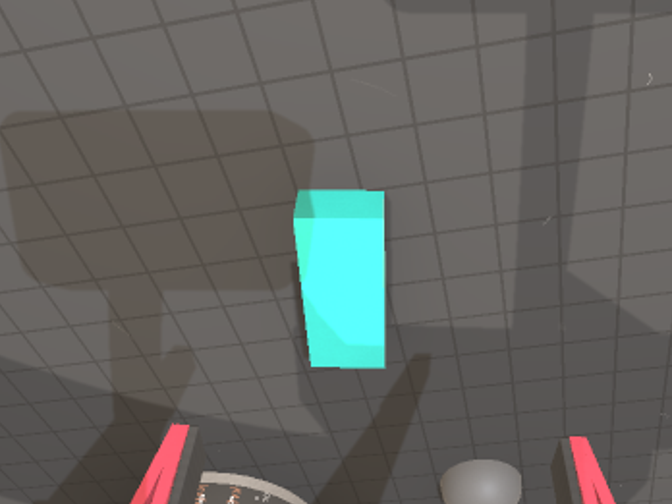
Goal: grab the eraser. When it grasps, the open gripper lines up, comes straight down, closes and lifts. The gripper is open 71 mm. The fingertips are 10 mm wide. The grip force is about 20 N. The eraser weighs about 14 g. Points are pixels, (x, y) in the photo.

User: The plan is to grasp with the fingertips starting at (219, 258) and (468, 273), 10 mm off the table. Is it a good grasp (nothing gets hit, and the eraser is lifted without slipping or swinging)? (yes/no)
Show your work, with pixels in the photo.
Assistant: Way in: clear.
The fingers overlap it by 3 mm from their tips.
Width at the pads: 23 mm
Once gripped, the pads press on it head-on.
Weight: about 14 g
Center of mass: (344, 285), 10 mm horizontally from the middle of where it's gripped
The pads can hold that.
Answer: yes
